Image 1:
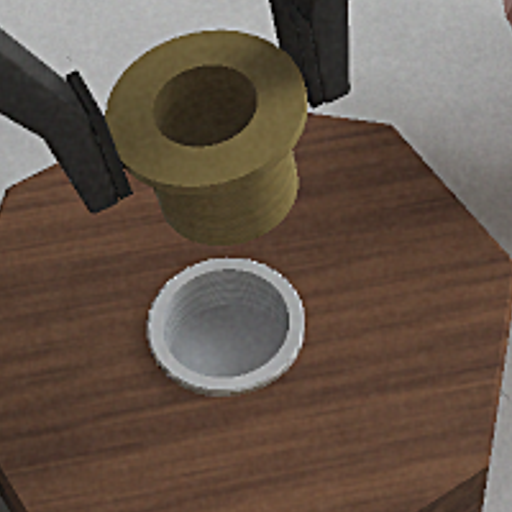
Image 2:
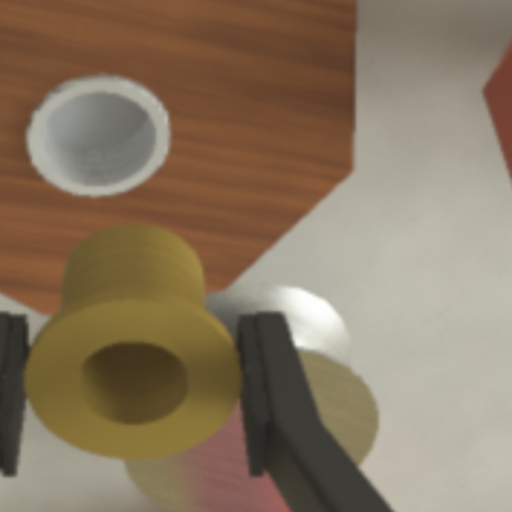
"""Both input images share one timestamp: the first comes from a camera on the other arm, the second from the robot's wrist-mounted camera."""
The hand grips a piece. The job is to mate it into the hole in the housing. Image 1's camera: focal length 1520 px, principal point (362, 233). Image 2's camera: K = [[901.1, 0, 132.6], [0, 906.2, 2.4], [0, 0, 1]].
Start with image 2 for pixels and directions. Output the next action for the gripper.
Tilt the piece's back end 4° right and 4° farther from the camera, pivoting on its leading end. Shift the piece 3.6 mm left. Then slide it straight in.
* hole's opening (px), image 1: (225, 322)
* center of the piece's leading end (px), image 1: (228, 188)
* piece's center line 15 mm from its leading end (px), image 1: (211, 127)
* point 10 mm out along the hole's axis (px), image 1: (221, 291)
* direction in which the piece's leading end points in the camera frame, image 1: [0.10, 0.58, 0.81]
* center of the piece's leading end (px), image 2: (133, 280)
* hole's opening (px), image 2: (98, 140)
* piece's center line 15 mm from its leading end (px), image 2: (133, 354)
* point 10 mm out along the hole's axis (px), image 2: (101, 174)
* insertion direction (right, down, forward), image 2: [-0.08, -0.47, 0.88]
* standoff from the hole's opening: 36.7 mm
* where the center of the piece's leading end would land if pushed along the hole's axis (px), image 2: (117, 138)
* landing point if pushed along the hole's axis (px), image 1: (243, 312)

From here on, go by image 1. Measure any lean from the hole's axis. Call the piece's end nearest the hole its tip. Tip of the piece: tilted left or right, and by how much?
Right by 6°

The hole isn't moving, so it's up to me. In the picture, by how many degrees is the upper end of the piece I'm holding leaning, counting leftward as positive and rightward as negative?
6°
